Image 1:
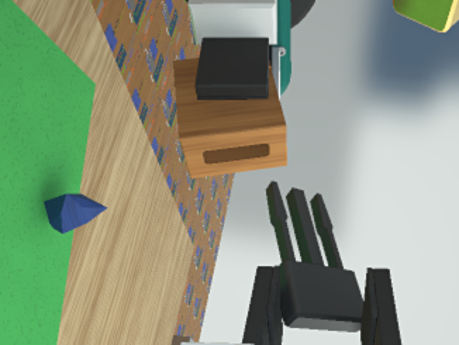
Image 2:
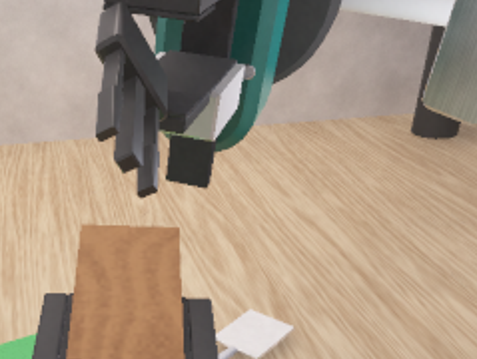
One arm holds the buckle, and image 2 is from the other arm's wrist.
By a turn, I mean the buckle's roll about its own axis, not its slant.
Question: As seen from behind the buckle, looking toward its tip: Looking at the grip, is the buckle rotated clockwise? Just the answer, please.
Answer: Yes
